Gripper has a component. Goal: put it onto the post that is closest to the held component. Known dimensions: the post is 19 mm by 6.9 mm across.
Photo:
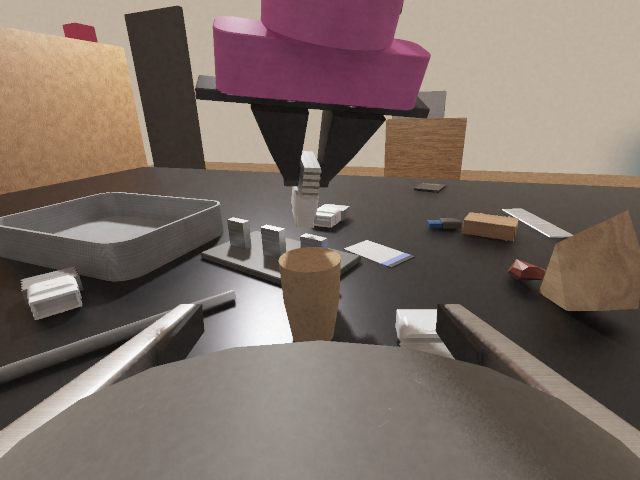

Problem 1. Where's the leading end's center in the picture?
[302, 218]
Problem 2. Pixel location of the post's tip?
[313, 237]
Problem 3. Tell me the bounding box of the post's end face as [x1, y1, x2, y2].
[300, 233, 327, 241]
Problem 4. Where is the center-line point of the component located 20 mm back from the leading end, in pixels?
[305, 193]
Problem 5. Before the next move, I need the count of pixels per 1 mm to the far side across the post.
0.5
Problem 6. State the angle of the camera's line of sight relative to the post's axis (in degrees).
70
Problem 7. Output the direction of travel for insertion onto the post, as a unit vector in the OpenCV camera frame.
[0.03, 0.93, 0.36]
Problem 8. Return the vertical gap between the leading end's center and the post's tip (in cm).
1.2
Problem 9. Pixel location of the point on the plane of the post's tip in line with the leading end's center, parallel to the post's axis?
[303, 234]
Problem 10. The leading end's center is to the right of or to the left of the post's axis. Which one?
Left
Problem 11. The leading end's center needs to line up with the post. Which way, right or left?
Right
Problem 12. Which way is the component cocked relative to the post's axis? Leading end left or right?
Left
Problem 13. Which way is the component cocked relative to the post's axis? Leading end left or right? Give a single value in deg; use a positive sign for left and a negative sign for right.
8
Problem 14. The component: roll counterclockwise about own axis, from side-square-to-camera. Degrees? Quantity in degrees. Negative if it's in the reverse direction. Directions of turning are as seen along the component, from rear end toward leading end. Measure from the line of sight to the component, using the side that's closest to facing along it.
12
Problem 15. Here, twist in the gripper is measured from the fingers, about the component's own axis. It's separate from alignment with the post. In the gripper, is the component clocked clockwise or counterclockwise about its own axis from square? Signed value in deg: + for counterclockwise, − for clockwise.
1
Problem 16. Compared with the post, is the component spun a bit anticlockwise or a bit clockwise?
clockwise
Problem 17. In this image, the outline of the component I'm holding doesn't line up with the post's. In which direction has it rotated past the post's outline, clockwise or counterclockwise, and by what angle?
Clockwise, 43°.
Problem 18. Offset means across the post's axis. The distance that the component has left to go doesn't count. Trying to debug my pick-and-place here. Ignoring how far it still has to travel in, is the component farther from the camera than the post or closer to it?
Farther
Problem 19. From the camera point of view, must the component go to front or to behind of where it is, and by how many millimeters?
To front, 7 mm
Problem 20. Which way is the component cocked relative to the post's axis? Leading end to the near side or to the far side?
Far side
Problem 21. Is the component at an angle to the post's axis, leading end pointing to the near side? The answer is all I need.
No
